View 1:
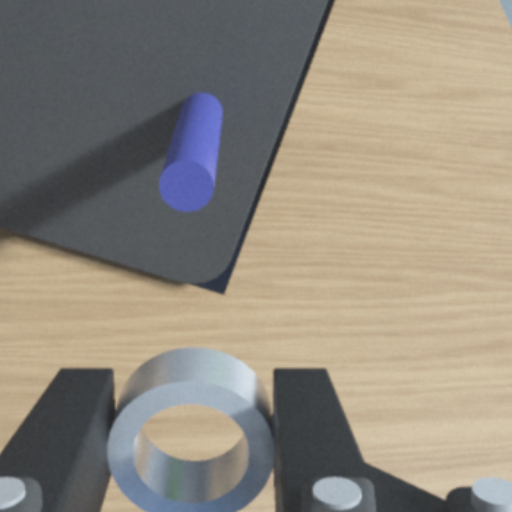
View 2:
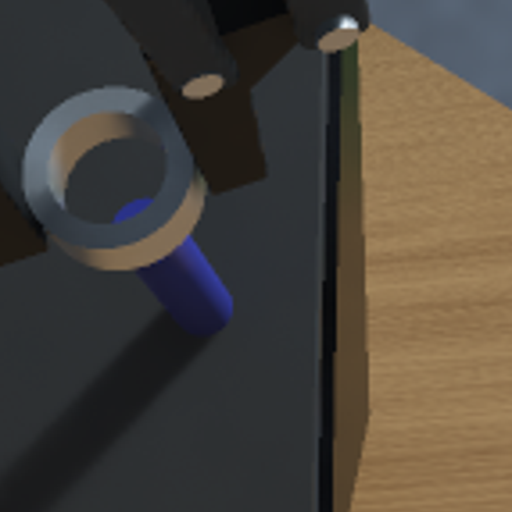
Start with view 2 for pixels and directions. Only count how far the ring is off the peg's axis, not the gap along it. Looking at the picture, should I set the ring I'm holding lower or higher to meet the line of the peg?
higher
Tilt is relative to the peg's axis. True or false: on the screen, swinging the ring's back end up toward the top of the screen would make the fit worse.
True
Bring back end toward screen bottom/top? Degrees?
Toward screen bottom, 3°
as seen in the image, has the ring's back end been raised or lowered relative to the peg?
it's been raised.
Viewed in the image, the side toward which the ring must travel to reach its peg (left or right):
Left
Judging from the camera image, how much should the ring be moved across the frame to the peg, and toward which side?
8 mm toward the left
